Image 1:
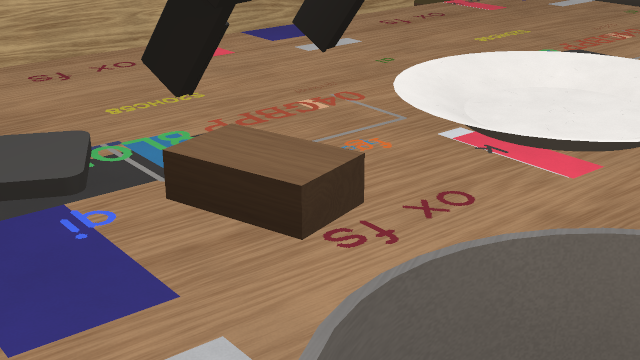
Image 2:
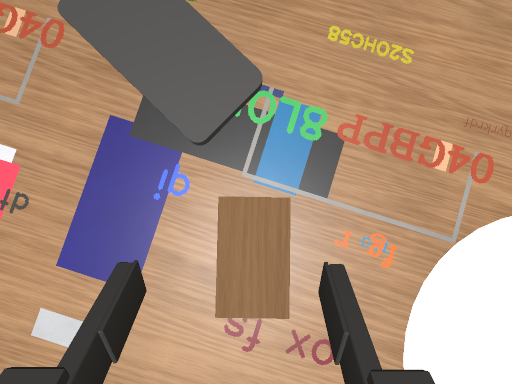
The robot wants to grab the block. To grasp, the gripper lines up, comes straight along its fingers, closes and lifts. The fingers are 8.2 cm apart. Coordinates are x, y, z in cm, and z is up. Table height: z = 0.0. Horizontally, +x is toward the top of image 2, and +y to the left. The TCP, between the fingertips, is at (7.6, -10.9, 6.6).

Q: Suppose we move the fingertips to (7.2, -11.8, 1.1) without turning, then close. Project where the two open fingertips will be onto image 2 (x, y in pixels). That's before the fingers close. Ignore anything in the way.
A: (190, 261) and (314, 262)

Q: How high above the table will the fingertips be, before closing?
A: 1.1 cm

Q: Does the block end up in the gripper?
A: Yes

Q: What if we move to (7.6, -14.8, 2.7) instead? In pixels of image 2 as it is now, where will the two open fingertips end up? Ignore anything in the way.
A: (234, 259) and (369, 260)

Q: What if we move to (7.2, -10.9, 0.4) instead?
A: (179, 260) and (298, 261)

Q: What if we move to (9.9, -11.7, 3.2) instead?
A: (181, 222) and (320, 223)

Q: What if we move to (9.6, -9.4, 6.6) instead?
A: (110, 231) and (287, 233)
